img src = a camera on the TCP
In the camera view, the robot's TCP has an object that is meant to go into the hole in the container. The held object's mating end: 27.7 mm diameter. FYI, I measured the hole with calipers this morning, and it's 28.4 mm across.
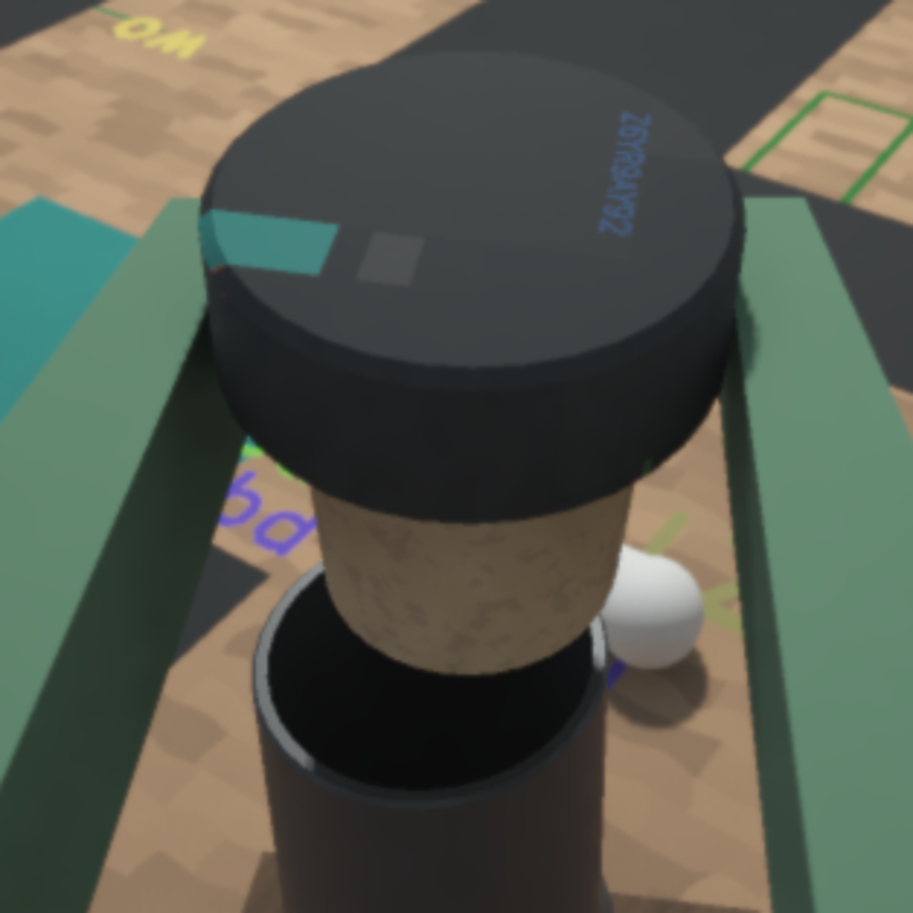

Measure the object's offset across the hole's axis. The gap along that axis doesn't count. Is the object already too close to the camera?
No
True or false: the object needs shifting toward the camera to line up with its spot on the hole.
True
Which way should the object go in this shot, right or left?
It should go left.
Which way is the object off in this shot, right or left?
It's off to the right.
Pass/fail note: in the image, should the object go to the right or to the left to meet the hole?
To the left
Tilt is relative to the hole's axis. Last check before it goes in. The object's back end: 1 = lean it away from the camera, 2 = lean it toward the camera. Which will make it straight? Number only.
1
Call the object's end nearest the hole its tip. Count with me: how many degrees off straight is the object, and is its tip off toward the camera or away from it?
5 degrees, away from the camera.
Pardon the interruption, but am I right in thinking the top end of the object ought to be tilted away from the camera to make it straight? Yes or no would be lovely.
Yes
